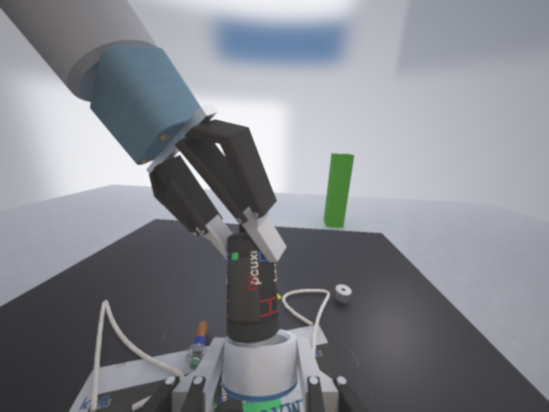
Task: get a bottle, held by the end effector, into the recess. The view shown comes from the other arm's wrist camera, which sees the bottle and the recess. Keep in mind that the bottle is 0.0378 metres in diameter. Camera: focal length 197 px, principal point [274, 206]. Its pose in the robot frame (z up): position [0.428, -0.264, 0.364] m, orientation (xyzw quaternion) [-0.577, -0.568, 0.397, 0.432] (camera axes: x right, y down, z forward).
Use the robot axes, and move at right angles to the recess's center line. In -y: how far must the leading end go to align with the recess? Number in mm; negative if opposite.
-5.5

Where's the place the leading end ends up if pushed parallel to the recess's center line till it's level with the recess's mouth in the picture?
[253, 338]

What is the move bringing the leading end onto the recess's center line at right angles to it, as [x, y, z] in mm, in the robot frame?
[-4.2, 5.5, -3.3]

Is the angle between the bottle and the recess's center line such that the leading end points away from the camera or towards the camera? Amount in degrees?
5 degrees away

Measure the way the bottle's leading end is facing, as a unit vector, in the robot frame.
[0.55, 0.06, -0.84]

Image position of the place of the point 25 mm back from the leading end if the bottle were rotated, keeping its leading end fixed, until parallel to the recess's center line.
[254, 295]

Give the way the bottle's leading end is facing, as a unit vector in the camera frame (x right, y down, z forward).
[0.06, 0.97, -0.25]

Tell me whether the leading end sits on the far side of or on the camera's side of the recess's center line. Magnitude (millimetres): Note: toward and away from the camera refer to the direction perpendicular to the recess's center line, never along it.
Hard to tell from this view: probably between 10.0 mm to the camera's side and 2.0 mm to the far side. A closer look or another angle would help.

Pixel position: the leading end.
[253, 333]

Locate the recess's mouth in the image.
[261, 336]

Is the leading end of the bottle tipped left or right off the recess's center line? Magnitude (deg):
4 degrees right

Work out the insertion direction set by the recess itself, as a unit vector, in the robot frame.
[0.62, 0.00, -0.78]
